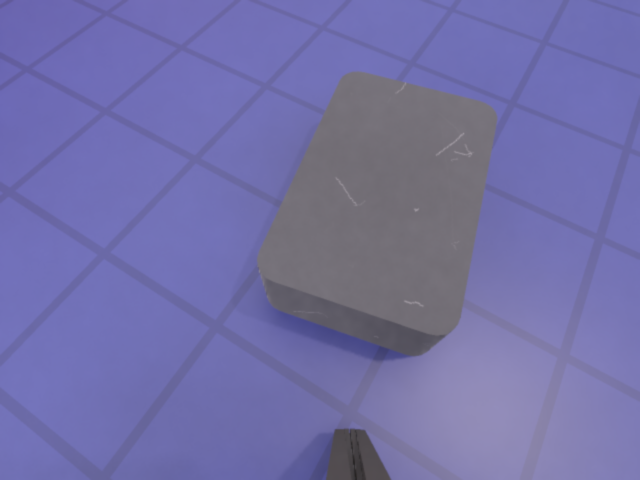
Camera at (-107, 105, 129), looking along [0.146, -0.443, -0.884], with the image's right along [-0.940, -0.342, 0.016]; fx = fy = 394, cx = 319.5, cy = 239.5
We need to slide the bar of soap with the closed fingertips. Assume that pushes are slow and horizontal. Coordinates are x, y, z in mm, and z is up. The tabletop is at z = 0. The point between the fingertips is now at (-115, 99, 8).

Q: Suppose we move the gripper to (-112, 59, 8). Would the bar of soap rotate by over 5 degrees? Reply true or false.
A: false
